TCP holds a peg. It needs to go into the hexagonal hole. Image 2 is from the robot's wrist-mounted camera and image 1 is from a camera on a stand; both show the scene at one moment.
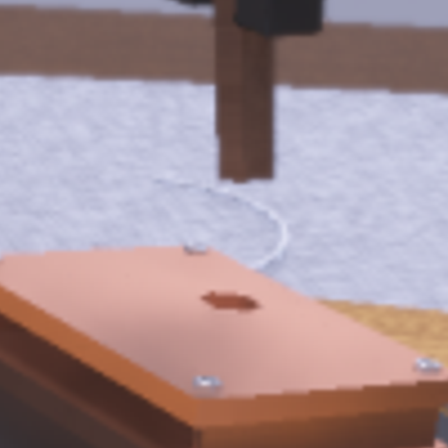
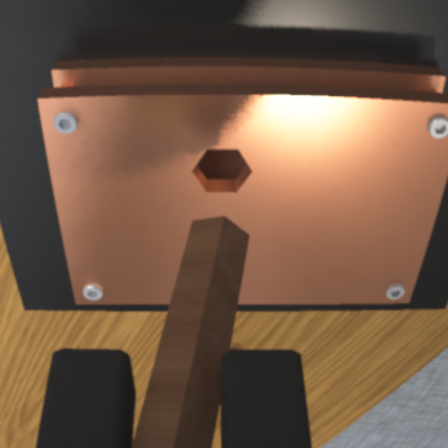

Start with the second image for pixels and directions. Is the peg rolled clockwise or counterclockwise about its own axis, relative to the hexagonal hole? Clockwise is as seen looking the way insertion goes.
counterclockwise

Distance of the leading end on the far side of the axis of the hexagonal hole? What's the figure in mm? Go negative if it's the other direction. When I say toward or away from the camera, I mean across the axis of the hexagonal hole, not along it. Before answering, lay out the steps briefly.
The second image: leading end at [217, 239], hexagonal hole at [222, 171]
The first image: leading end at [246, 178], hexagonal hole at [230, 301]
Let g be the gap along the axis, d the offset away from the second image's camera, and s the offset to the right in the second image
s ≈ -1.4 mm
In the second image it looks 12.7 mm out along the axis: 0.56 g + 0.83 d + 0.01 s = 12.7
In the first image it looks 23.6 mm out along the axis: 0.97 g - 0.16 d - 0.2 s = 23.6
Solving: g = 23.9 mm, d = -0.8 mm
So: -0.8

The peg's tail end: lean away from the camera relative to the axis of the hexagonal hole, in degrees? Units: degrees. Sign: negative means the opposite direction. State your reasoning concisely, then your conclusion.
If it were straight, the peg would be seen about 40° from end-on
It's seen about 45° from end-on
Its tail end leans 45 - 40 = 5° away from the camera, so its leading end points toward the camera
So: 5

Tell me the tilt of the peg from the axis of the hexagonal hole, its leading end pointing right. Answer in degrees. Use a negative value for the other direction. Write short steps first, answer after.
Leading end at [217, 239]
30 mm back along its center line: [188, 372]
If it were straight, that would be at [221, 366]
The difference has a component of 33.5 px left
At about 6.46 px/mm, that's 33.5 / 6.46 = 5.2 mm
Its tail end leans asin(5.2 / 30) = 10° that way, so its leading end points right
So: 10
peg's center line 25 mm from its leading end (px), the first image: [244, 44]
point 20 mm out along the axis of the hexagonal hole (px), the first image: [244, 201]
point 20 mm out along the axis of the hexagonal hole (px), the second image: [224, 229]
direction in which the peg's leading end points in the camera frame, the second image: [0.17, -0.72, 0.67]
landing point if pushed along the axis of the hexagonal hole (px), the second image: [215, 168]
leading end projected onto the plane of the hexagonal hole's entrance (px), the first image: [229, 299]

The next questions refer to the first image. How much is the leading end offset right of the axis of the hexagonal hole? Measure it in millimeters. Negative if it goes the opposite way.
-0.2
